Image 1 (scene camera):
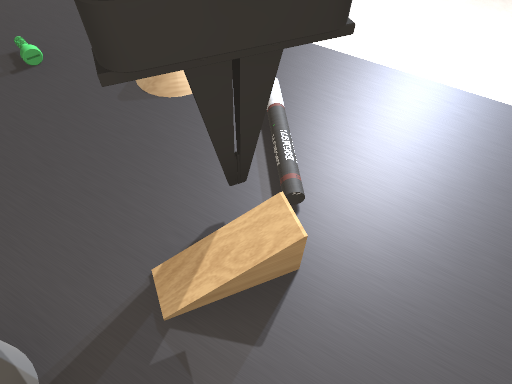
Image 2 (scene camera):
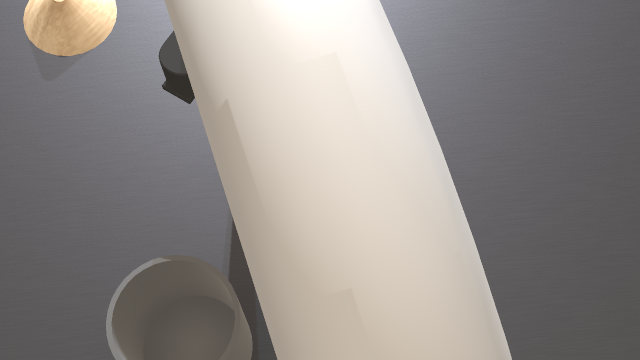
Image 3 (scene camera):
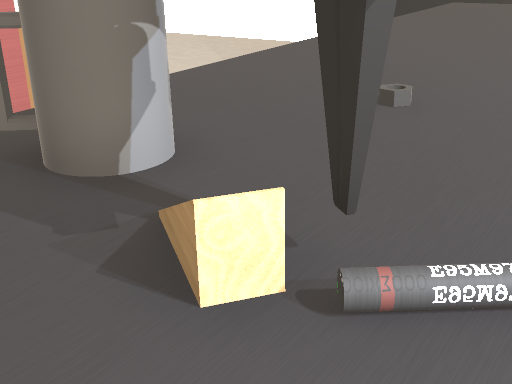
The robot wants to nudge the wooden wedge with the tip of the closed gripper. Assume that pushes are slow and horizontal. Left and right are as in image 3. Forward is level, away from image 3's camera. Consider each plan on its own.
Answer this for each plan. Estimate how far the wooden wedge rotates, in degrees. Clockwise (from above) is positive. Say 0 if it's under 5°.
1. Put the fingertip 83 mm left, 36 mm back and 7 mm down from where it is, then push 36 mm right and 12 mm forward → -17
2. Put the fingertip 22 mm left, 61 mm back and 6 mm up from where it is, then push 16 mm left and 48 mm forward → -10
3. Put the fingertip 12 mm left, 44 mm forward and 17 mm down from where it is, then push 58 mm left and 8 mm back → -26
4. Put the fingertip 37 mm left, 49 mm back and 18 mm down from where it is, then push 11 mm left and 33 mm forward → 0
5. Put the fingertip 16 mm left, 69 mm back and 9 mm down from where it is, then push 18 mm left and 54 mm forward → -12
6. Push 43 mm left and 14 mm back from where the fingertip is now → 12
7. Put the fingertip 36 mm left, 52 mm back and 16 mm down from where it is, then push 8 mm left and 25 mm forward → 0
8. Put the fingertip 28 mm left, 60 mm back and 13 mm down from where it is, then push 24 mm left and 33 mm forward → 7
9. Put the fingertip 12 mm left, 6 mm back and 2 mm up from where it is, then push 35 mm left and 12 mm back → 19
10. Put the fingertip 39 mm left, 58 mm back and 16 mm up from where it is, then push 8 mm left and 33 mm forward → 0
